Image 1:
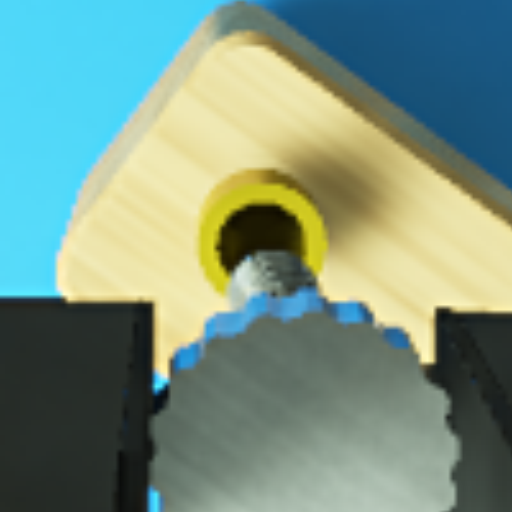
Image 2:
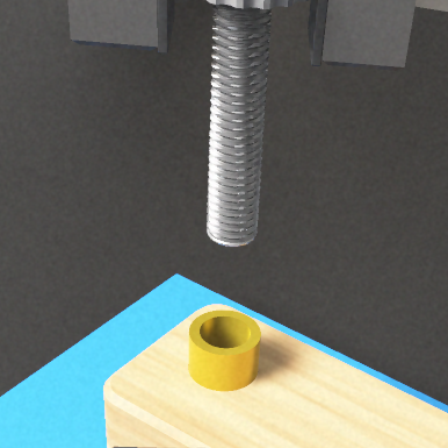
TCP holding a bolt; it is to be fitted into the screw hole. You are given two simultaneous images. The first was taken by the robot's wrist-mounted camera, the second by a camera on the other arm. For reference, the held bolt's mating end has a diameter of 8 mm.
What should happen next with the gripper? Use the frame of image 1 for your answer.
It's lined up and straight, so push it straight in.
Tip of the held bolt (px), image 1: [273, 294]
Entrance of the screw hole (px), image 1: [261, 246]
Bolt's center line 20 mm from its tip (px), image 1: [284, 357]
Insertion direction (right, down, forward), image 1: [0.04, -0.16, 0.99]
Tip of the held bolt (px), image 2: [231, 233]
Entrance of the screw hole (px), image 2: [225, 331]
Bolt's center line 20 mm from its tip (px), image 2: [237, 114]
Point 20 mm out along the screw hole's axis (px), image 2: [230, 232]
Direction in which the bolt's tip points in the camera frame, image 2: [-0.10, 0.75, 0.66]
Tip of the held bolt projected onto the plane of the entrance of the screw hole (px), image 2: [226, 331]
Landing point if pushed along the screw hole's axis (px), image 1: [264, 245]
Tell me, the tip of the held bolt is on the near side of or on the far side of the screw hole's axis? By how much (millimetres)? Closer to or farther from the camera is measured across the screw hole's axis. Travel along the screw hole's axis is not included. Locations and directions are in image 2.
Far side, 0.1 mm
